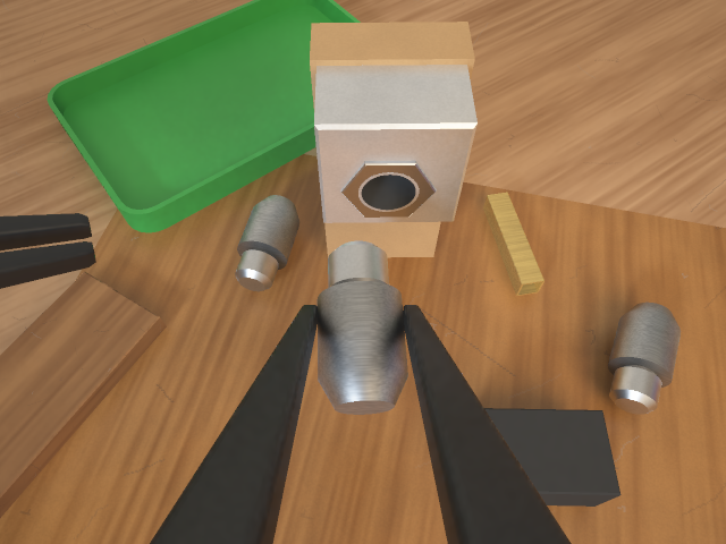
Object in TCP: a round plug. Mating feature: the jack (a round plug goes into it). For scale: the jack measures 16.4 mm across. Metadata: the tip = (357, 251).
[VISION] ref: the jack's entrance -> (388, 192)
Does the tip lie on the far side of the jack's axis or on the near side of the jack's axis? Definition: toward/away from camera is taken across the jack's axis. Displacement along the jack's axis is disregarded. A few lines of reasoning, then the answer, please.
Tip at (357, 251), jack at (388, 192)
Gap along the axis ≈ 25.0 mm
Pushed straight in, it lands at (356, 179)
Its miss has a component of 14.8 px to the near side
Scale that way ≈ 2.22 px/mm
Offset = 14.8 / 2.22 = 6.7 mm
Answer: near side
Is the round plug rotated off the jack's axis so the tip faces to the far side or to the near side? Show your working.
If it were straight, the round plug would be seen about 56° from end-on
It's seen about 61° from end-on
Its tail end leans 61 - 56 = 5° to the far side, so its tip points to the near side
Answer: near side
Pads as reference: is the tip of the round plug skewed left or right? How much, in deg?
left, 2°
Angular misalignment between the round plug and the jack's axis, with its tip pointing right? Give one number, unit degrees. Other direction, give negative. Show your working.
Tip at (357, 251)
30 mm back along its center line: (362, 360)
If it were straight, that would be at (358, 356)
The difference has a component of 3.3 px right
At about 4.18 px/mm, that's 3.3 / 4.18 = 0.8 mm
Its tail end leans asin(0.8 / 30) = 2° that way, so its tip points left
Answer: -2
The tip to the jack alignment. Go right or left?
right
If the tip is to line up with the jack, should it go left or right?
right
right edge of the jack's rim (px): (415, 191)
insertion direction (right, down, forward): [-0.01, -0.85, 0.52]
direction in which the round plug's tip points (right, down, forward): [-0.04, -0.89, 0.45]
